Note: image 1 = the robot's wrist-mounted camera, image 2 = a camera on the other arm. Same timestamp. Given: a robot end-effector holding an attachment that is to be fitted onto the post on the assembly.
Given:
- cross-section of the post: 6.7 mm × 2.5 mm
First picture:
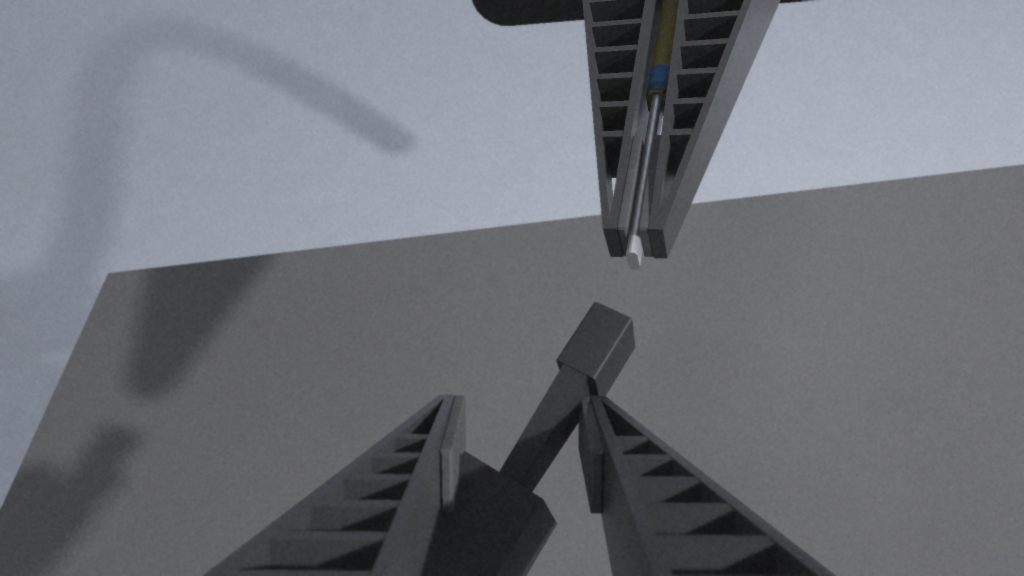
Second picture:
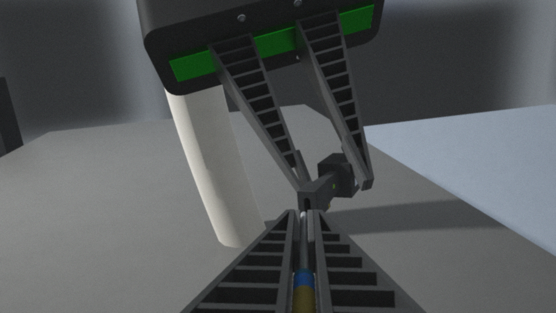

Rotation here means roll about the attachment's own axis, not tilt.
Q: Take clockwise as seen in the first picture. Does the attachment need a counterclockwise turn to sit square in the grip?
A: no

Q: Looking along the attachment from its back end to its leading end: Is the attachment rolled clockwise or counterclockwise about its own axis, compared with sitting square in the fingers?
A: counterclockwise

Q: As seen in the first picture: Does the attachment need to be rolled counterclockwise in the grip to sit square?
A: no
